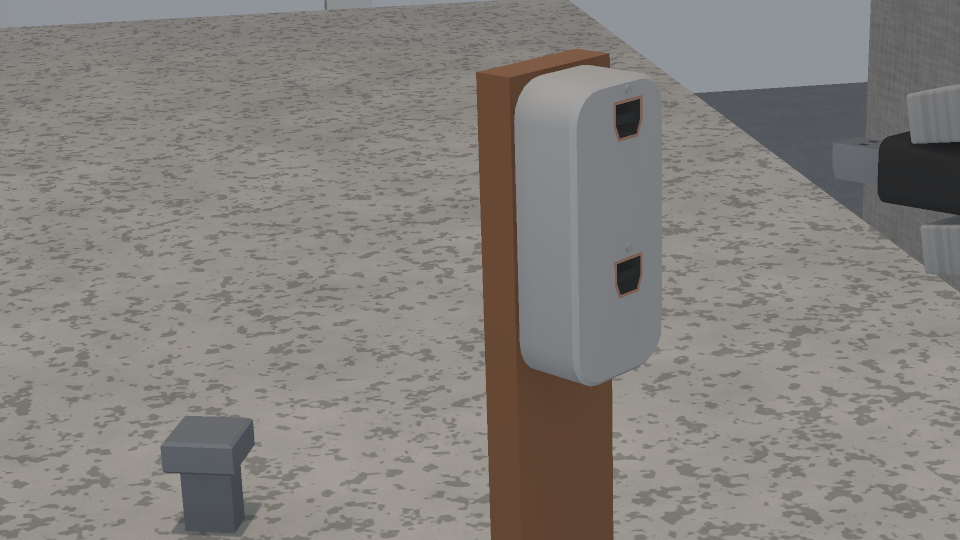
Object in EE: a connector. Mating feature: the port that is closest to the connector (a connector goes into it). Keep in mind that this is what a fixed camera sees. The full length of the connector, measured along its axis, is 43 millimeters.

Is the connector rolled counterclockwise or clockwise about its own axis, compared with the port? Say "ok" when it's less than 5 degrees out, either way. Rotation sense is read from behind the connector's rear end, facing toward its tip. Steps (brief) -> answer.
Across its tip, its midline runs from (842, 176) to (843, 139)
Matched to the port, that would run from (843, 175) to (843, 139)
So it's rolled about 2° clockwise
=> ok
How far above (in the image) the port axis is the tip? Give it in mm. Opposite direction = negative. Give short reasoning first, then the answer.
Tip at (843, 157), port at (628, 119)
Gap along the axis ≈ 53.5 mm
Pushed straight in, it lands at (631, 121)
Its miss has a component of 1.5 px down in the image
Scale that way ≈ 4.64 px/mm
Offset = 1.5 / 4.64 = 0.3 mm
=> -0.3
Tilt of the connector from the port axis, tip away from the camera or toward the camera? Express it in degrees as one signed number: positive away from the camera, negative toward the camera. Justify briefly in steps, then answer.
If it were straight, the connector would be seen about 59° from end-on
It's seen about 56° from end-on
Its rear end leans 59 - 56 = 3° toward the camera, so its tip points away from the camera
=> 3
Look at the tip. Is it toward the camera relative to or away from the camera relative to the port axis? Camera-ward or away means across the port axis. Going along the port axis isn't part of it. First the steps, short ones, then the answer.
Tip at (843, 157), port at (628, 119)
Gap along the axis ≈ 53.5 mm
Pushed straight in, it lands at (631, 121)
Its miss has a component of 3.5 px away from the camera
Scale that way ≈ 2.86 px/mm
Offset = 3.5 / 2.86 = 1.2 mm
=> away
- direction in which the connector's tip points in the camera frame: [-0.69, -0.17, 0.71]
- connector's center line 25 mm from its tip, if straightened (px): (958, 177)
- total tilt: 3 degrees
